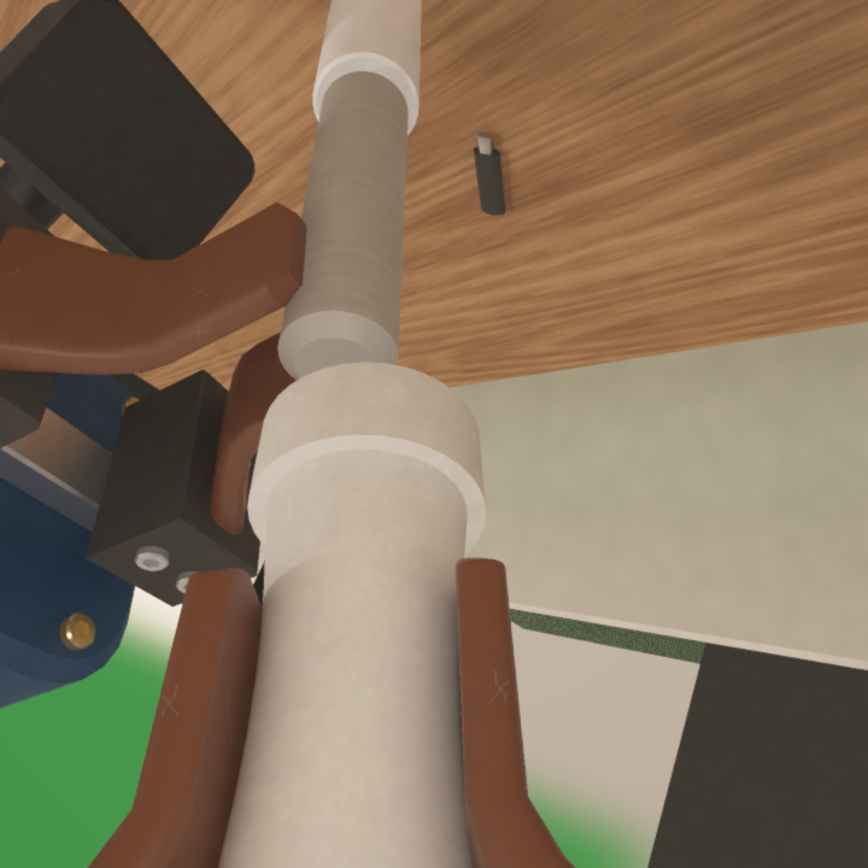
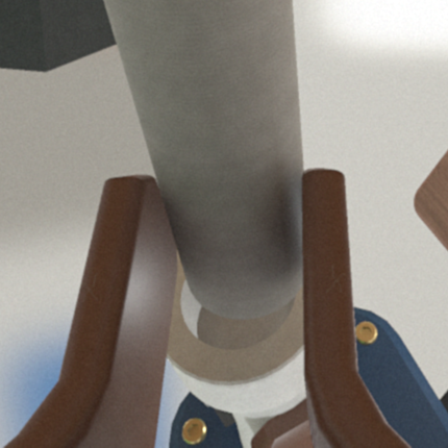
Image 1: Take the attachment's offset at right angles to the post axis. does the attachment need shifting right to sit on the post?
no
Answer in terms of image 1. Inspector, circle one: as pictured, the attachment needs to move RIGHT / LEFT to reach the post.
Left
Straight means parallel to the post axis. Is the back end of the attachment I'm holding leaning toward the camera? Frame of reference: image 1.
Yes.
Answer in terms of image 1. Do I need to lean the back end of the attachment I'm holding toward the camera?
No.
